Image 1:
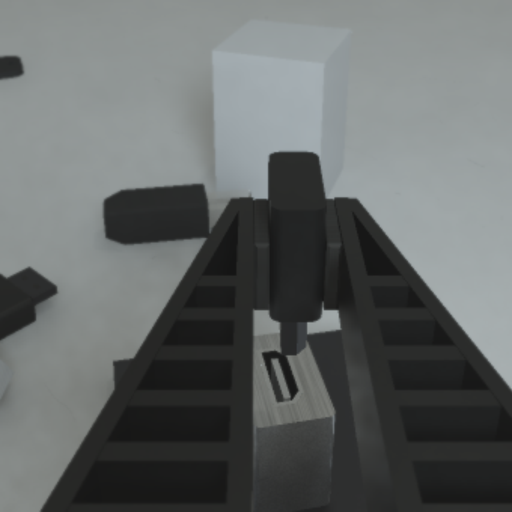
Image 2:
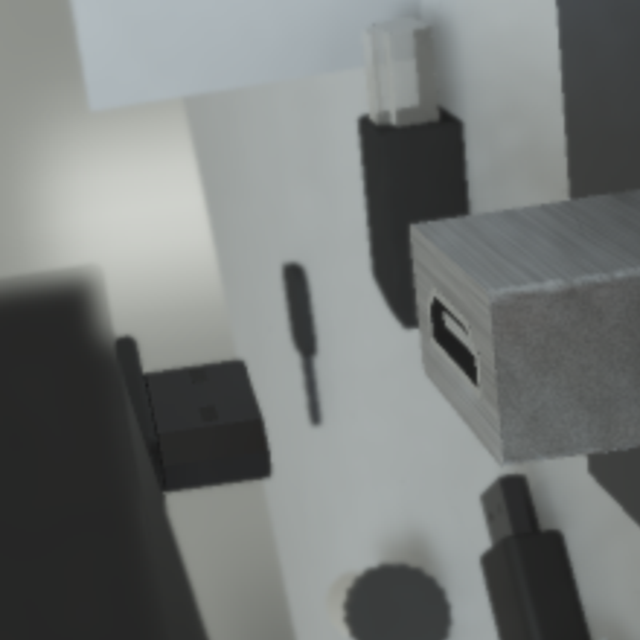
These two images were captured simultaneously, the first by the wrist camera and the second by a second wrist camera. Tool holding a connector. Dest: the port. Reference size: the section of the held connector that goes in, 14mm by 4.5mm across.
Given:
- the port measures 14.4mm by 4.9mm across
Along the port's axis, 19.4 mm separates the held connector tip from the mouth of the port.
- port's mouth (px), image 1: (280, 374)
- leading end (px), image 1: (292, 329)
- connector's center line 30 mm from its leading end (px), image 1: (295, 181)
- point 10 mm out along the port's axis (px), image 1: (281, 335)
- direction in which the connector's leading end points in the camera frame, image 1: [0.00, 0.90, 0.44]
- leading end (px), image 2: (255, 409)
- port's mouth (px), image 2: (452, 336)
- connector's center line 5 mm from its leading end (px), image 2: (197, 417)
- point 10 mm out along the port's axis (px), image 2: (342, 353)
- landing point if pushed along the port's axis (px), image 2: (485, 375)
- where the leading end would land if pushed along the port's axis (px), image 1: (290, 410)
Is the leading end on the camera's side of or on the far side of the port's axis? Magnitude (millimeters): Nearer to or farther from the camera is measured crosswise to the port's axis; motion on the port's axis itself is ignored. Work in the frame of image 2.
camera's side, 9 mm
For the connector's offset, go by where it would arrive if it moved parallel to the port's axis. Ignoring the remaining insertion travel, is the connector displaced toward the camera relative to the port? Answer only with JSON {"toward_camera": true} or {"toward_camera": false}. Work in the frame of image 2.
{"toward_camera": true}
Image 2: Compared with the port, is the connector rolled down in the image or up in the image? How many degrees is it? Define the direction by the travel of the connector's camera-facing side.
down, 12°
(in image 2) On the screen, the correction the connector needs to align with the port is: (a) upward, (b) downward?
(a) upward
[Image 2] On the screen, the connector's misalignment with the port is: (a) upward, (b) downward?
(b) downward
